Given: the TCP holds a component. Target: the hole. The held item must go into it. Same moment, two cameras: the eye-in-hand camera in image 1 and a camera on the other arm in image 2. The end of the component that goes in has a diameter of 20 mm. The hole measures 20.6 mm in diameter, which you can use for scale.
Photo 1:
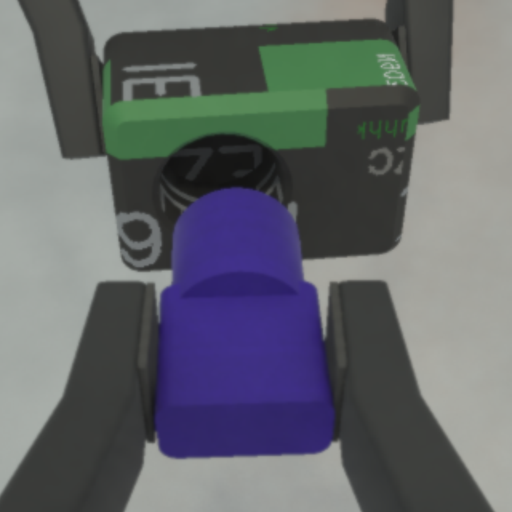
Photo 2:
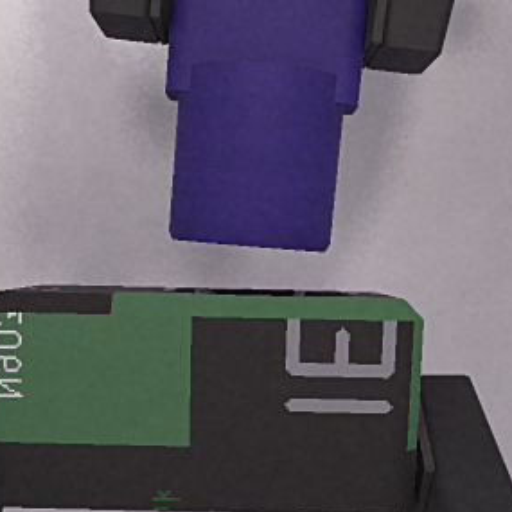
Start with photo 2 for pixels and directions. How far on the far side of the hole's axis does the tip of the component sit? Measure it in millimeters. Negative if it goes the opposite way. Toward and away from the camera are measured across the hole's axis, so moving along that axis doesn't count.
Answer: +4.7
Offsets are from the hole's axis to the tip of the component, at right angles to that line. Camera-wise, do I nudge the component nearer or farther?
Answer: nearer
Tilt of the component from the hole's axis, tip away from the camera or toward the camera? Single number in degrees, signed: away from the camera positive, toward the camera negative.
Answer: 0
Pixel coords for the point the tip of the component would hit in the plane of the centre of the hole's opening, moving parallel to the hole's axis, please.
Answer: x=247, y=291
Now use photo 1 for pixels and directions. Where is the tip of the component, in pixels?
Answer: x=235, y=237
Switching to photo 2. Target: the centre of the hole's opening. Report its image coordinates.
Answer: x=260, y=292
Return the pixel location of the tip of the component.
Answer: x=248, y=245
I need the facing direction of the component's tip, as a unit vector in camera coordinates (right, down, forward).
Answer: [-0.08, 0.98, 0.19]
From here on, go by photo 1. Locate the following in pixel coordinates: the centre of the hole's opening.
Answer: x=222, y=193
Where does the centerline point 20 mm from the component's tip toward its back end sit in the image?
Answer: x=239, y=324
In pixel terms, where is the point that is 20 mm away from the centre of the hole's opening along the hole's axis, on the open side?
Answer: x=234, y=275
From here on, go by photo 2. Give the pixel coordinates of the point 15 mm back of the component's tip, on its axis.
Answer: x=259, y=120
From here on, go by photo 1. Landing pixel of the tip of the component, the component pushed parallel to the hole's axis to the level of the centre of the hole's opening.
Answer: x=232, y=216
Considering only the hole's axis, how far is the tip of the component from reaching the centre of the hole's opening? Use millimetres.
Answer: 5.5 mm
